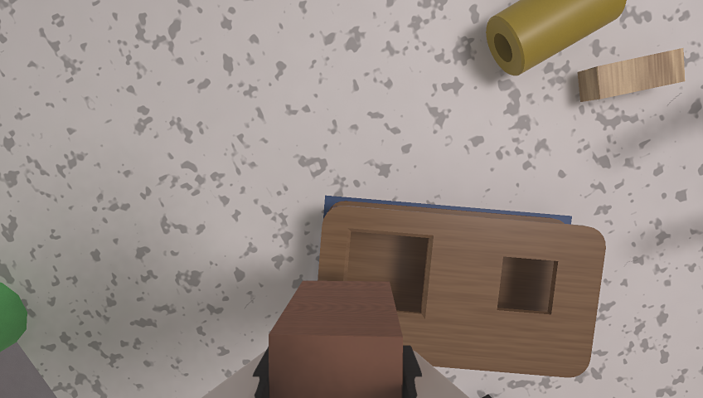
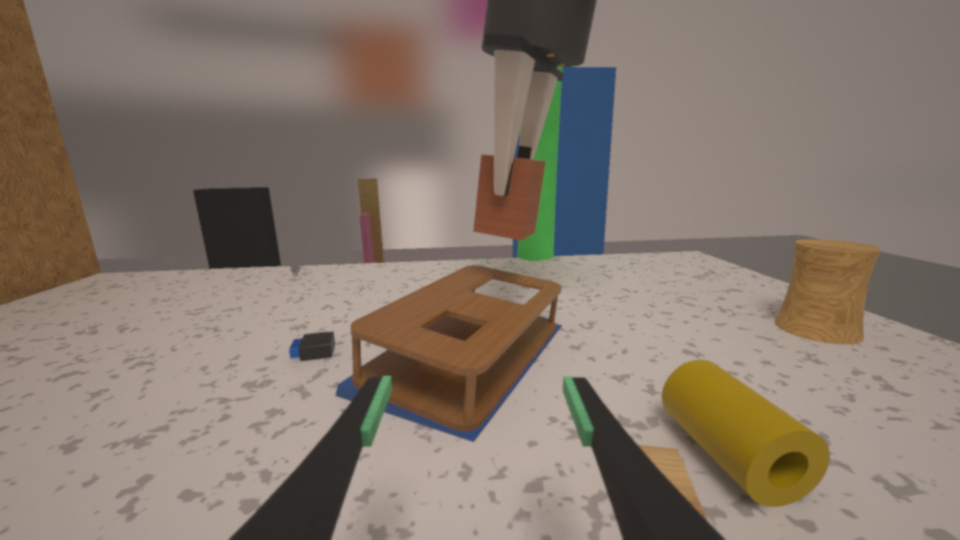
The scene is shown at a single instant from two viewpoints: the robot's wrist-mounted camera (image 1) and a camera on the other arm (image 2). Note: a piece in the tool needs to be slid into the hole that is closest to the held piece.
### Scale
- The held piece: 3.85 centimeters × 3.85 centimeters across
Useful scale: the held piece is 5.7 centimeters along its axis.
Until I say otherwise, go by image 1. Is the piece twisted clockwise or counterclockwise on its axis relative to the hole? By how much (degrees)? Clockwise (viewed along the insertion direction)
counterclockwise, 5°

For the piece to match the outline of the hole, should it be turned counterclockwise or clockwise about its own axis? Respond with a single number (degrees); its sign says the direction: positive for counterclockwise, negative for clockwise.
-5

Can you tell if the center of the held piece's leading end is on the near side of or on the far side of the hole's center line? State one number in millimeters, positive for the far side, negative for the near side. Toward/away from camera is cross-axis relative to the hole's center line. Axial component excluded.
+9.3

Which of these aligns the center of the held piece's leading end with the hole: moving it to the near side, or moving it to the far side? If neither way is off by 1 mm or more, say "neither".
near side

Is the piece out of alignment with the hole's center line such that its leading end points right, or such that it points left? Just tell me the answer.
right

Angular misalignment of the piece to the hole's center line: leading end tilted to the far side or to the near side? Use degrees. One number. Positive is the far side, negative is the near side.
+2

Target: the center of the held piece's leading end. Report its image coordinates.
[345, 323]

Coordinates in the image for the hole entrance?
[386, 274]

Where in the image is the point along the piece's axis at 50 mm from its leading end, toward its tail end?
[337, 388]

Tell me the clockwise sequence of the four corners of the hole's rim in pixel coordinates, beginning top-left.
[350, 232], [429, 238], [421, 315], [344, 308]

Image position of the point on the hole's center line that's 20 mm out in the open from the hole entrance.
[390, 285]

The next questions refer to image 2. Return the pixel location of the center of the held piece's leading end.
[505, 232]

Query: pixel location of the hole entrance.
[506, 287]

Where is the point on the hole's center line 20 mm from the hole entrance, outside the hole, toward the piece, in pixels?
[508, 262]

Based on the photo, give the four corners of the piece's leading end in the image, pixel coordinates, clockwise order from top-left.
[473, 231], [490, 225], [535, 233], [521, 240]

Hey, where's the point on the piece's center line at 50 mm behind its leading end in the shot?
[513, 166]

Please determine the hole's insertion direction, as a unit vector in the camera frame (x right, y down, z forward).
[-0.07, 0.95, 0.32]

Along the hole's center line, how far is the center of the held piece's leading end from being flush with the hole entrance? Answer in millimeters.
37.0 mm

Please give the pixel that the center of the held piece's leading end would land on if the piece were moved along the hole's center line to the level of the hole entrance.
[500, 276]

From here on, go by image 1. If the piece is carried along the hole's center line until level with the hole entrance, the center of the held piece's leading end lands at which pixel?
[347, 295]
